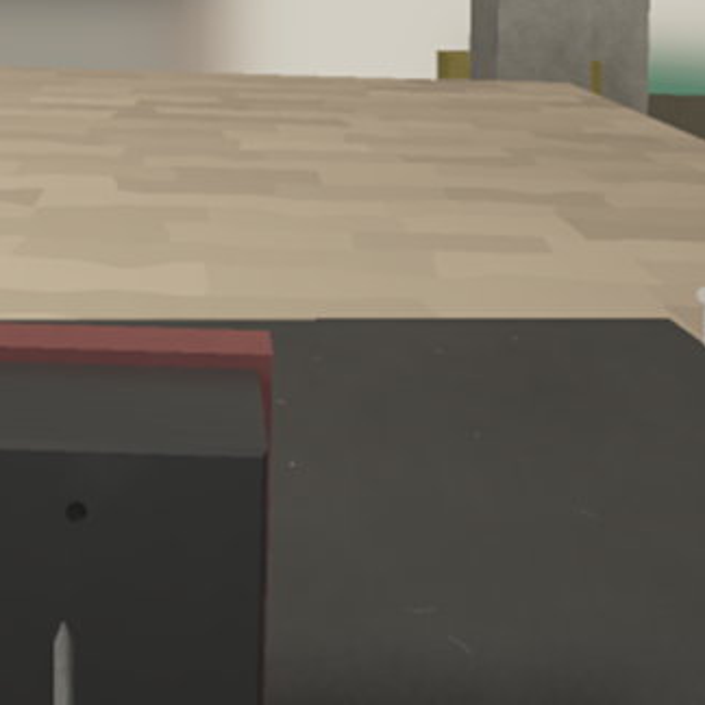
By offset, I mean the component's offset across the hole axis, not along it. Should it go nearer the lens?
Yes
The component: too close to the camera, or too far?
Too far
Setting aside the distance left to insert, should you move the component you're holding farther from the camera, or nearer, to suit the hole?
Nearer
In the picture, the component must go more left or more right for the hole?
More left
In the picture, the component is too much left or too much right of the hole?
Too much right
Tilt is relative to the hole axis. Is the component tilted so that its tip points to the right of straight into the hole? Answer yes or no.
no
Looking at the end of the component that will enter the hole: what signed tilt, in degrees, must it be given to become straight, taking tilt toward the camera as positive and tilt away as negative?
2°
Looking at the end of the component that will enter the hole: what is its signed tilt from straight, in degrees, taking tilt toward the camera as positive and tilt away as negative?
-2°
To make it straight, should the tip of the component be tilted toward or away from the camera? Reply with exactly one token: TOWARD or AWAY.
TOWARD
